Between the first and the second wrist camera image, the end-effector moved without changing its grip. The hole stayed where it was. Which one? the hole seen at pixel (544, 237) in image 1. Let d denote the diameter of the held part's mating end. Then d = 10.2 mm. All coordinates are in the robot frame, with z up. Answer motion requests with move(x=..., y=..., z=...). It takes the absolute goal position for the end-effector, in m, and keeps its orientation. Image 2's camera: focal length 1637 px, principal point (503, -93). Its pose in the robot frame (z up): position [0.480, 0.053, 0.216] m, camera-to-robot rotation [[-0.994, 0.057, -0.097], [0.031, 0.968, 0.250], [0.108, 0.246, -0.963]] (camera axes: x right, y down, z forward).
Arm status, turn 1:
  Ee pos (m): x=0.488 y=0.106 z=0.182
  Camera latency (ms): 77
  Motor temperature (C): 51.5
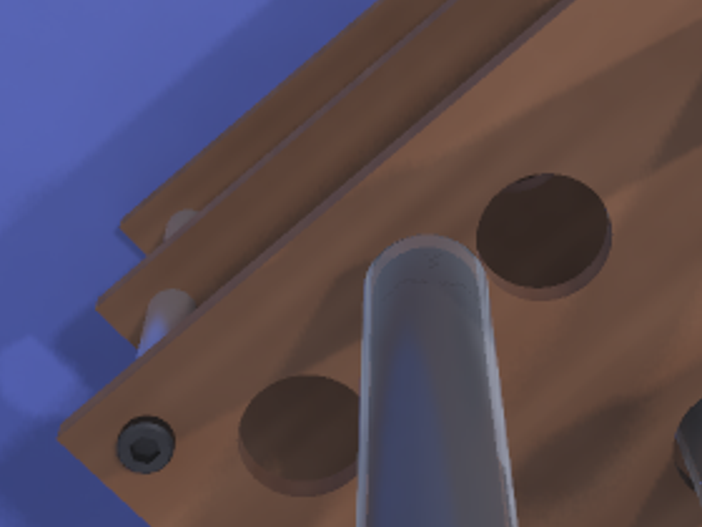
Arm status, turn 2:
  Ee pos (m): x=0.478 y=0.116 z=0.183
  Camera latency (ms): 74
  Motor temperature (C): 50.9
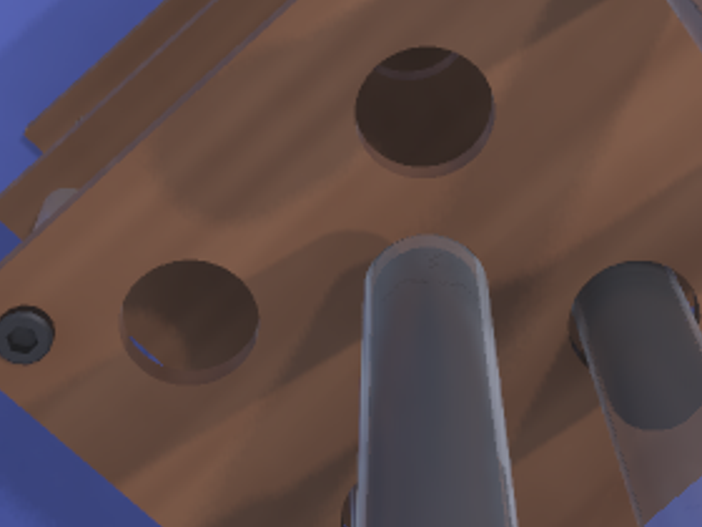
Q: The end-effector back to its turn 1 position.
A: move(x=0.488, y=0.106, z=0.182)

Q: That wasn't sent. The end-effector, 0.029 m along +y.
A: move(x=0.478, y=0.145, z=0.183)
